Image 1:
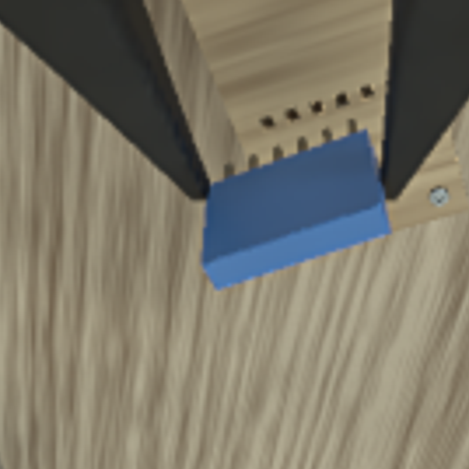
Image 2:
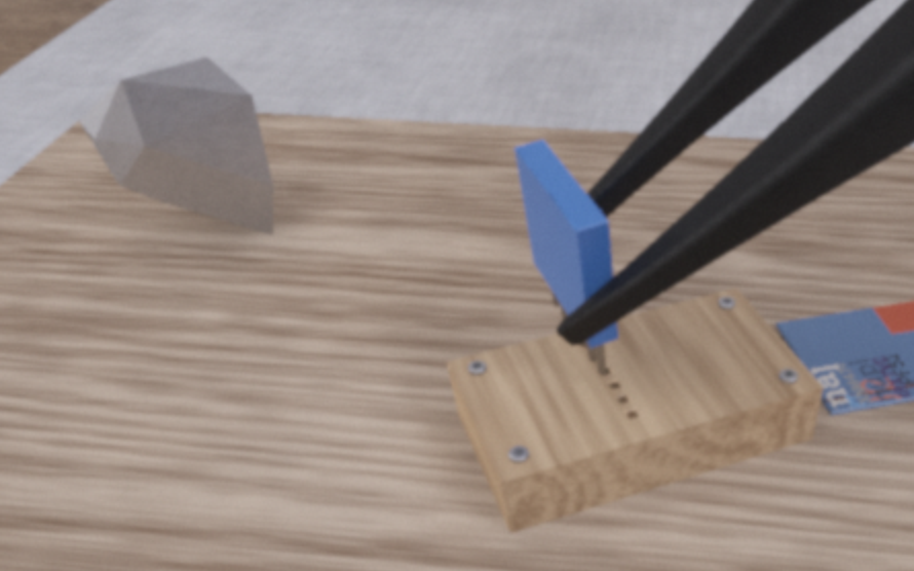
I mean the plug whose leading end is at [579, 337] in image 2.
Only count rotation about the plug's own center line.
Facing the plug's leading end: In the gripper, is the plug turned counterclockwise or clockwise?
Clockwise
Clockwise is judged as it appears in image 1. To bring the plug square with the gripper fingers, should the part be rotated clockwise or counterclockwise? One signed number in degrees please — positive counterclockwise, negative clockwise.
-19
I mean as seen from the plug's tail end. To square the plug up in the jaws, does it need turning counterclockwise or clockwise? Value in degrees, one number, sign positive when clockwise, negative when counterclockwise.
+19
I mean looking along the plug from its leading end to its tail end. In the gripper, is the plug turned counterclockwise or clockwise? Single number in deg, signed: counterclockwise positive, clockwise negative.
-19
